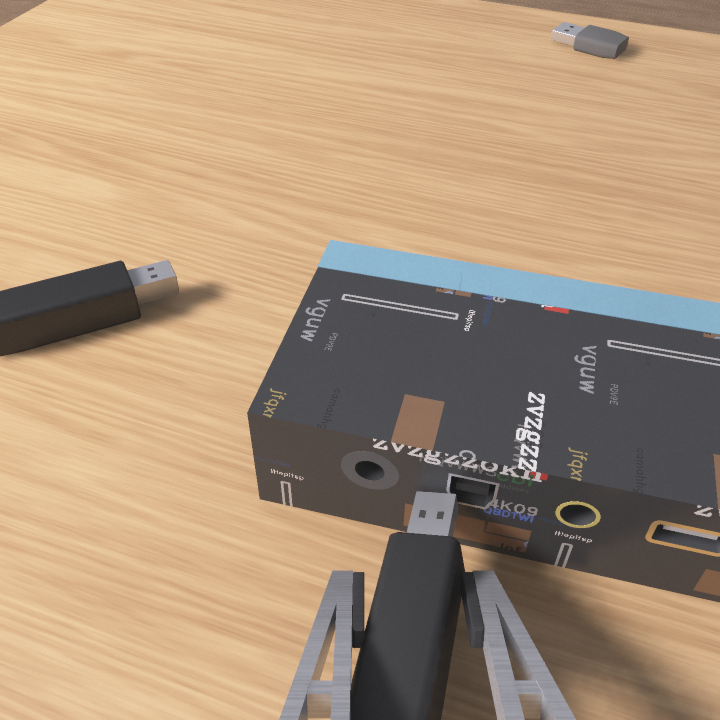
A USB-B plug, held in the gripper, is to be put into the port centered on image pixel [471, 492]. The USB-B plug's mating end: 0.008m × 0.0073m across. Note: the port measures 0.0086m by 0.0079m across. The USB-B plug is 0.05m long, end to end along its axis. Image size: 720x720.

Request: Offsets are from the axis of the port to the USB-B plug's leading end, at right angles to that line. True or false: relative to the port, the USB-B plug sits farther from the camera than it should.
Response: True
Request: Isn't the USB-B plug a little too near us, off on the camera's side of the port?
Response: No
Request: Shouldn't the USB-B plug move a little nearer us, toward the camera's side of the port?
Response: Yes
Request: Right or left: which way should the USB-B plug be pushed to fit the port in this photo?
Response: It should be pushed to the right.
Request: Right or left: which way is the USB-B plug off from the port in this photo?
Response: It's off to the left.
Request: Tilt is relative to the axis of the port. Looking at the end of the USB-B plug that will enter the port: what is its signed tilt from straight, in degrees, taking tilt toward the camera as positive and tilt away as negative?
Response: -2°
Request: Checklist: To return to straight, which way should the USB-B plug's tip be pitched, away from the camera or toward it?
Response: The tip should be pitched 2° toward the camera.
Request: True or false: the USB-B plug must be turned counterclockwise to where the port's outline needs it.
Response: False
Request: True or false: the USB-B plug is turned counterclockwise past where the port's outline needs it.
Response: True
